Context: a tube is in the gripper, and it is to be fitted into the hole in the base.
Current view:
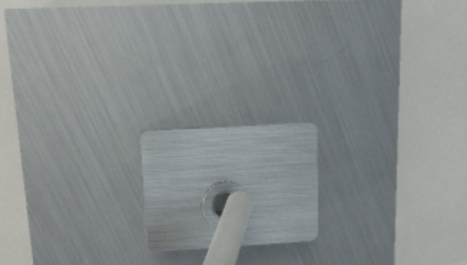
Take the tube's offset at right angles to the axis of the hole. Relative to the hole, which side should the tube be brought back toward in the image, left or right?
Left
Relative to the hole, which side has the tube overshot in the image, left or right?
Right
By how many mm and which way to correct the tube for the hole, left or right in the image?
2.0 mm left
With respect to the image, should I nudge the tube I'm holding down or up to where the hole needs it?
down
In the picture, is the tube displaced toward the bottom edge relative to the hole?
No
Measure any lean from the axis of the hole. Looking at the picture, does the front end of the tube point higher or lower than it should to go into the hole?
higher
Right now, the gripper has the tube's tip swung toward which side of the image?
Right
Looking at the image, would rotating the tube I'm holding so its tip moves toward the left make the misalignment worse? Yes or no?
No
